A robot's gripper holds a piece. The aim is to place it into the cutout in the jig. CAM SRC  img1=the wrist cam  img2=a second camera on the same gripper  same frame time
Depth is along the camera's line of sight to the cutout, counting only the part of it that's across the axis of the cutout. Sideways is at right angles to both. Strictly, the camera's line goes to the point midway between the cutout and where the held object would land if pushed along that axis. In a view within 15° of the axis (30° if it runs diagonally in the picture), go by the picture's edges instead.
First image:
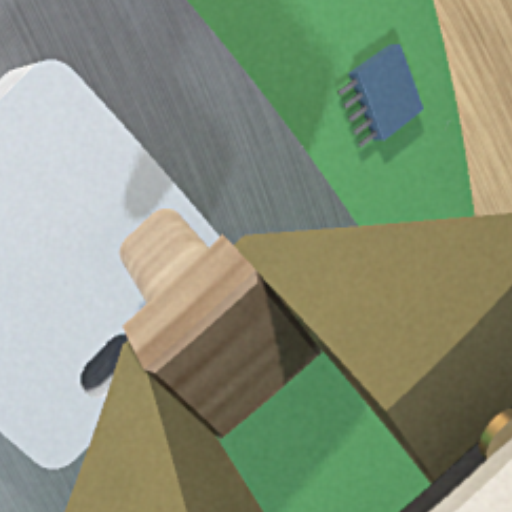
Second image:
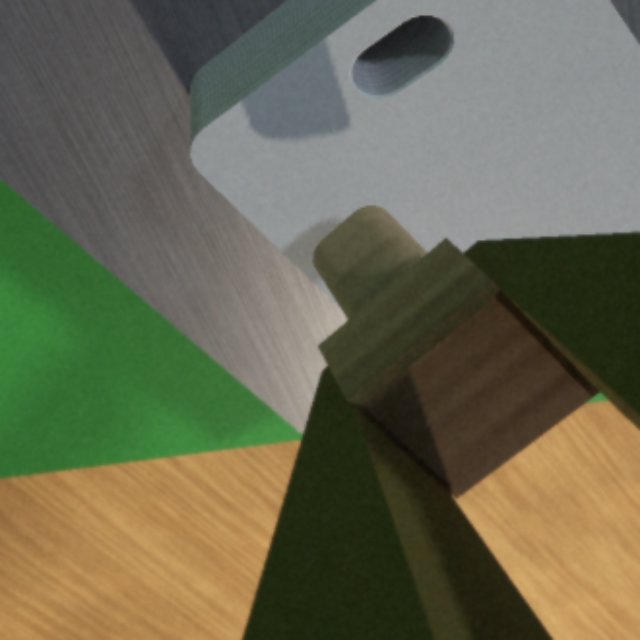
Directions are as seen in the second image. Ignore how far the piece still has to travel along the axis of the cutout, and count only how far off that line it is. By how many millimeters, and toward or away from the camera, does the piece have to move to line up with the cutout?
23.8 mm toward the camera.
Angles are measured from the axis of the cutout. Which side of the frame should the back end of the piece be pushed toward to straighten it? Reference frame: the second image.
Left
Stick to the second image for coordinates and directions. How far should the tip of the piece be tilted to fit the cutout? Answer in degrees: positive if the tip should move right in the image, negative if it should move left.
+12°
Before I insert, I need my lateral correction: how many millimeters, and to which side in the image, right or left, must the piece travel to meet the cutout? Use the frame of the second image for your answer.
15.4 mm, right
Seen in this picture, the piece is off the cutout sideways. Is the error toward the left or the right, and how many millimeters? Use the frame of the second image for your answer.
Toward the left, 15.4 mm
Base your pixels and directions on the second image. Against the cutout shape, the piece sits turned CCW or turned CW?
CCW
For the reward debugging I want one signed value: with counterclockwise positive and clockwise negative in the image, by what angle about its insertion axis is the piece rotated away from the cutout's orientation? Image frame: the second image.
2°
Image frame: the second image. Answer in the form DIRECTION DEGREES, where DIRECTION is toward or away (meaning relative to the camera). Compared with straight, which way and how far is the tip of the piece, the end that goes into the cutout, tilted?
away 11
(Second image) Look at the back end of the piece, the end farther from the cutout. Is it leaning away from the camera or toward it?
Toward it
